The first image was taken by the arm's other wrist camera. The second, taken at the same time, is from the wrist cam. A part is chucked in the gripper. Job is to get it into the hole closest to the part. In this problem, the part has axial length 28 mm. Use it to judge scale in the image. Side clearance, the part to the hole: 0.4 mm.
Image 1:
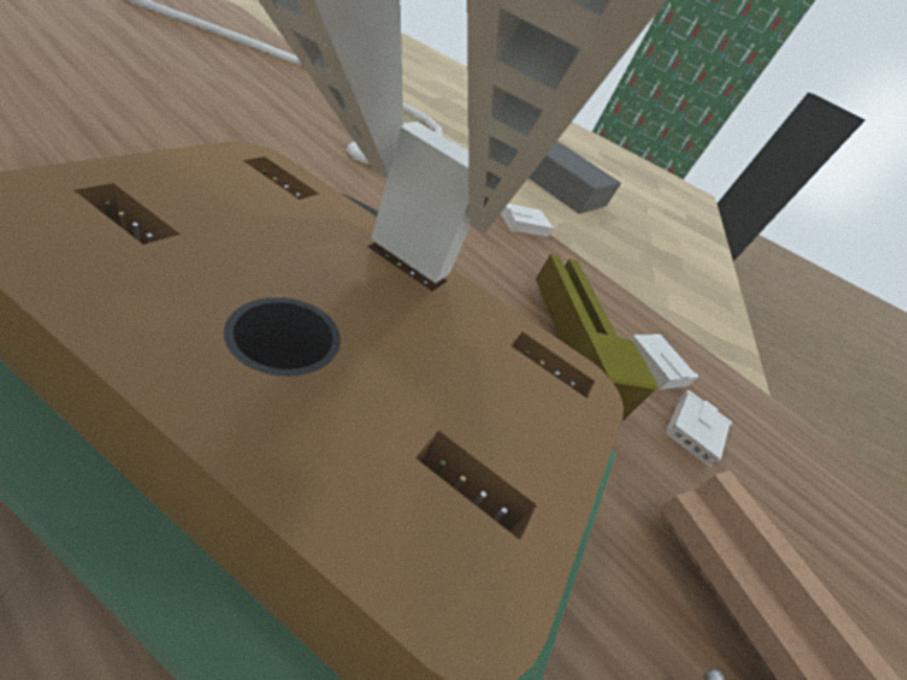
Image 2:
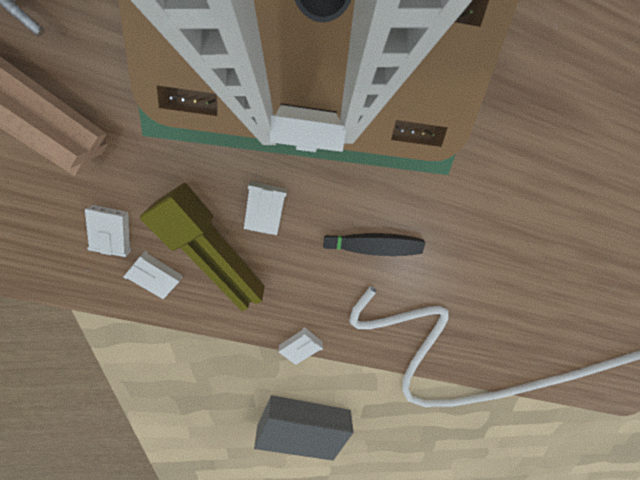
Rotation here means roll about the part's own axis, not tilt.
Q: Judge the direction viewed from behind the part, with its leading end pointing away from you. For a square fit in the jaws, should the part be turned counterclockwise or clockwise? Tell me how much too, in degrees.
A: 8° counterclockwise

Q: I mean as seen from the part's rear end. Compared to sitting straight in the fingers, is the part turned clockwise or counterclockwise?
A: Clockwise

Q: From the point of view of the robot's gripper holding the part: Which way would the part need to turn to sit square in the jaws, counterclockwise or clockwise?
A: Counterclockwise
